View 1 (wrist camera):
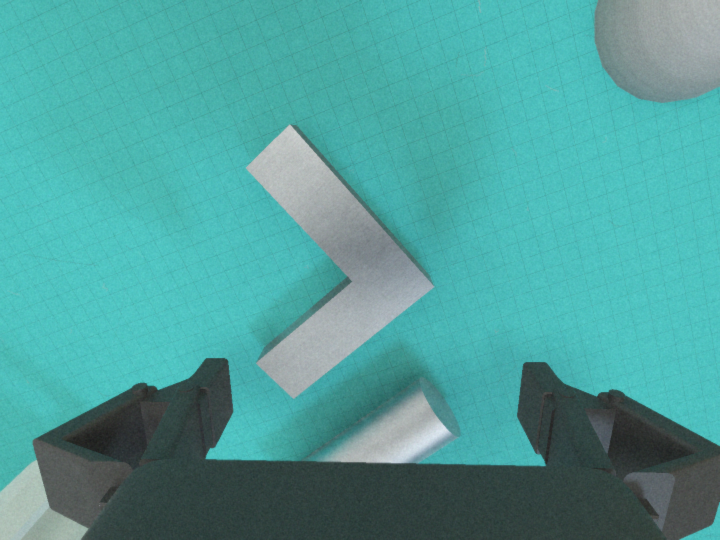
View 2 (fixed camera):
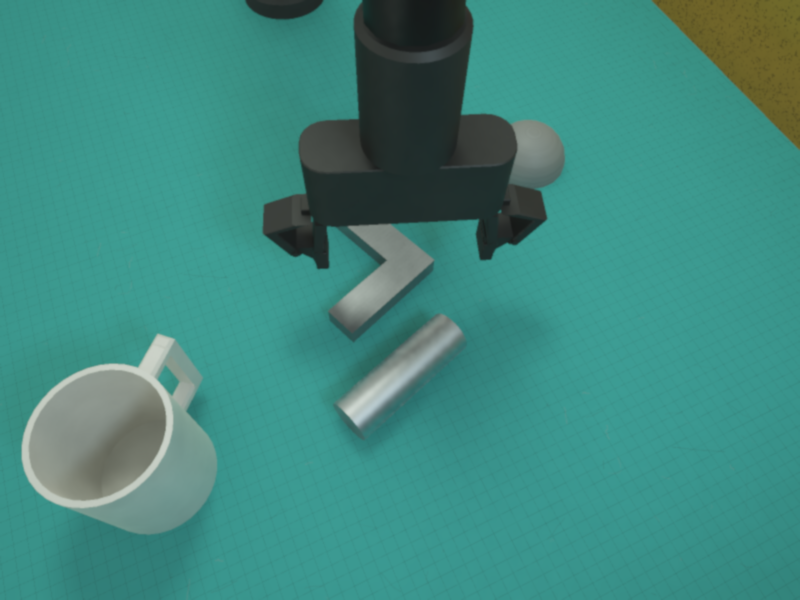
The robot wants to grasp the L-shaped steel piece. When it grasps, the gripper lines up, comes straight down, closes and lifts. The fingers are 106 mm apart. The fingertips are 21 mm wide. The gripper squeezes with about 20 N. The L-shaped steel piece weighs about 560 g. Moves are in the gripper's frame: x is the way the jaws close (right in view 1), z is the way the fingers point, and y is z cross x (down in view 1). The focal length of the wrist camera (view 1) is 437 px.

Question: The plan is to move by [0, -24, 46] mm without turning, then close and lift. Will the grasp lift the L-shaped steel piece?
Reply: No

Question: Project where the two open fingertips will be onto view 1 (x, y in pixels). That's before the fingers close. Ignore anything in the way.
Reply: [258, 284] and [492, 285]
